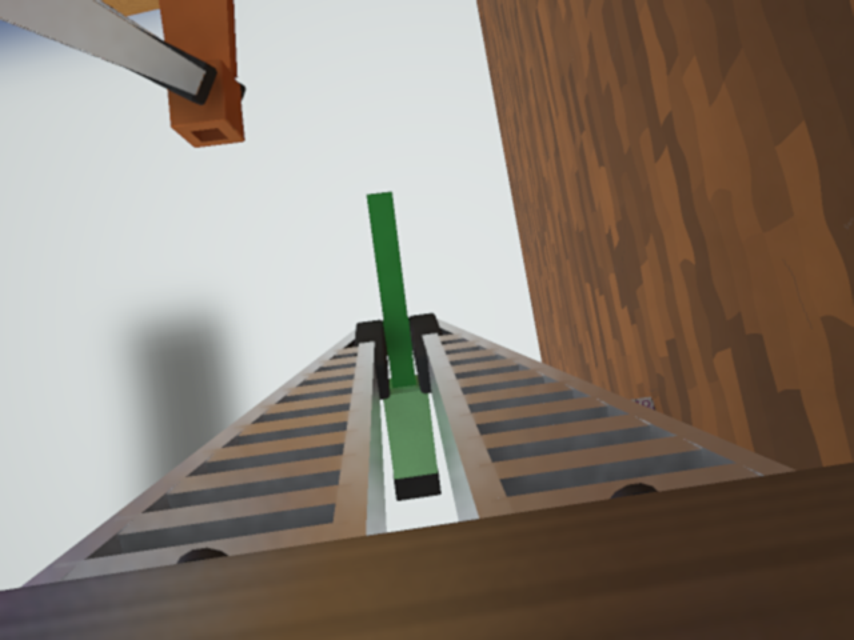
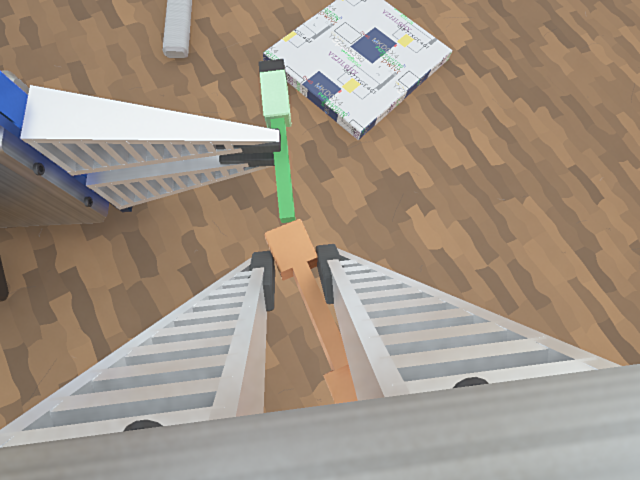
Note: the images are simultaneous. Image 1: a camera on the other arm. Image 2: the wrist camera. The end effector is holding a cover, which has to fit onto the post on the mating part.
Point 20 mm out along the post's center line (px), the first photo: (366, 98)
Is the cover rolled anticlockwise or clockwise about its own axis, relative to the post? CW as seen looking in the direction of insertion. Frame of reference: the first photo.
Clockwise
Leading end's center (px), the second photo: (283, 231)
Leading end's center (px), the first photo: (209, 135)
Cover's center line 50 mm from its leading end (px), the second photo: (350, 385)
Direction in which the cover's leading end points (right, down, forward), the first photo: [0.12, 0.99, -0.07]
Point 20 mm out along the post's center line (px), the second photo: (292, 268)
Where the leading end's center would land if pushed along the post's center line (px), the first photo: (224, 210)
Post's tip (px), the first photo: (379, 192)
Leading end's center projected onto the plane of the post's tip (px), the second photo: (278, 184)
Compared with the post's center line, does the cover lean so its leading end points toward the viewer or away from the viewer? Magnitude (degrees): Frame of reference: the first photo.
Toward, 17°
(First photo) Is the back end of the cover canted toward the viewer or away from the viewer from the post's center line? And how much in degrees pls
Away, 17°
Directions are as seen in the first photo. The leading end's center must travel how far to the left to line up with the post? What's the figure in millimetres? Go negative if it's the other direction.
-34.3
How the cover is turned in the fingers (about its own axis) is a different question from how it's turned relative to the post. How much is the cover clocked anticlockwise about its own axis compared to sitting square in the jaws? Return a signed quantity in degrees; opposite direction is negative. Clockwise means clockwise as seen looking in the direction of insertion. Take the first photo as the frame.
0
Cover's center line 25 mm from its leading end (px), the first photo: (199, 24)
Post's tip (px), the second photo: (287, 220)
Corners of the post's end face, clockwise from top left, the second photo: (279, 218), (294, 216), (295, 221), (281, 223)
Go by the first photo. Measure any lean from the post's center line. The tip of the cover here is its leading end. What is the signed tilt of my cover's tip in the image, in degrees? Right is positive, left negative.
-3°
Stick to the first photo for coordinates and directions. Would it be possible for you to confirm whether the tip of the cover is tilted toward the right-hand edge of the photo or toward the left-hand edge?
It is tilted toward the left-hand edge.
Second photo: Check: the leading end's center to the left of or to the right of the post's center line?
Left
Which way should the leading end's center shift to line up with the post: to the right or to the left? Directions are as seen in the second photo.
Right
